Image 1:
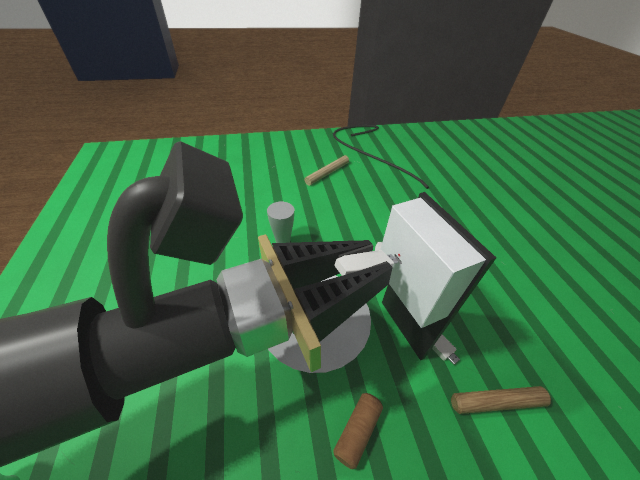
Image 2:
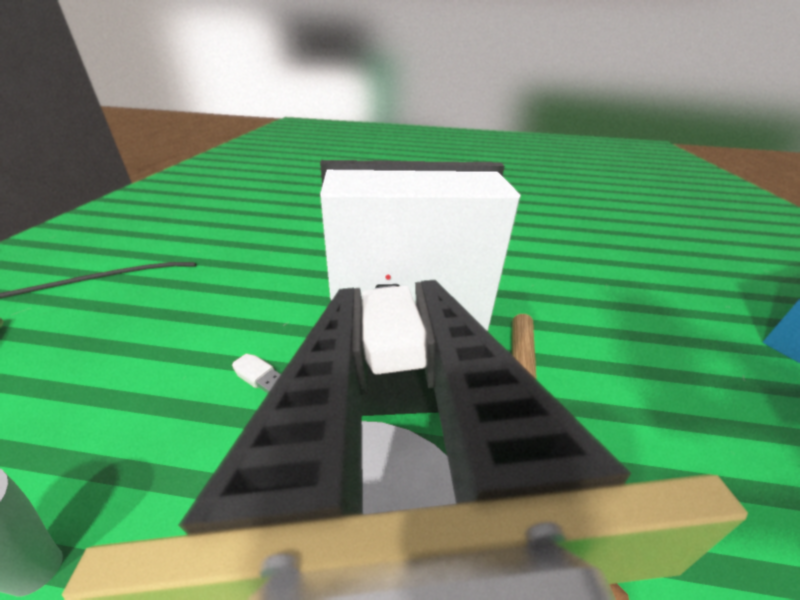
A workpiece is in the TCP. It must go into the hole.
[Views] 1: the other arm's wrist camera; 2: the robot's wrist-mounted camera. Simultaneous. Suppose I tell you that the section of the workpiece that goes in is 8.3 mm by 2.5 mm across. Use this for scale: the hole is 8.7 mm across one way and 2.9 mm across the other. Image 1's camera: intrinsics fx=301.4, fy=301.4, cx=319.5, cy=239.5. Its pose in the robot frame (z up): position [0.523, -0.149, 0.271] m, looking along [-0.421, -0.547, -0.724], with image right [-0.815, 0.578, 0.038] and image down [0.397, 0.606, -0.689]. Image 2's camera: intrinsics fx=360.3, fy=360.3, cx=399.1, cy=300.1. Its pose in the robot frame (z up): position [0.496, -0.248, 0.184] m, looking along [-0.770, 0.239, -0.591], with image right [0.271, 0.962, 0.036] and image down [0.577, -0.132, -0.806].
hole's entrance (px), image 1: (398, 259)
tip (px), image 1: (394, 258)
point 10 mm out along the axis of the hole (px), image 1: (385, 263)
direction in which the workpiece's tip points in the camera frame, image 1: [0.87, -0.10, 0.49]
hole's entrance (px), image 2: (387, 287)
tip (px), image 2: (384, 290)
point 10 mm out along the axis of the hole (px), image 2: (389, 305)
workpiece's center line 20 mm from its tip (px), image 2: (389, 315)
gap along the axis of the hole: 2.6 mm
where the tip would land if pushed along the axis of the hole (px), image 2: (384, 286)
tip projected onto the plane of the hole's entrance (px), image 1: (397, 257)
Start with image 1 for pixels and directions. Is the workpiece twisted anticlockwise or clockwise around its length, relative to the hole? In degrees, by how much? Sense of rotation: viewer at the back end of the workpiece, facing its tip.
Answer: 6° anticlockwise
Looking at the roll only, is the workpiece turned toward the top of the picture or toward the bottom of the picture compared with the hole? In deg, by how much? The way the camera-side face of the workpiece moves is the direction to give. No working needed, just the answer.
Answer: 6° up
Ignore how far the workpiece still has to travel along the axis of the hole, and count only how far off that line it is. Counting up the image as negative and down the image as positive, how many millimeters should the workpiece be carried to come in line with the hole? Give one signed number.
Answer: +1.3 mm
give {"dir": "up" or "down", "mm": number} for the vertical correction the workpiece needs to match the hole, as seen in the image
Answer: {"dir": "down", "mm": 1.3}
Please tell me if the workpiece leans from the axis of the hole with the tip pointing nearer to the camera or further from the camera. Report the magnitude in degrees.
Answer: 13° further
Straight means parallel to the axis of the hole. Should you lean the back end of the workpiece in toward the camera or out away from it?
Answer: away
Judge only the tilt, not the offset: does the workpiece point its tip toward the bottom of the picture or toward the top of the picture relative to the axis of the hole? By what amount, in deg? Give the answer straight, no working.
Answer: 7° down
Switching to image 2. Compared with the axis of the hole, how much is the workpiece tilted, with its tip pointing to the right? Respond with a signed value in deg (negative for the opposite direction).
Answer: -2
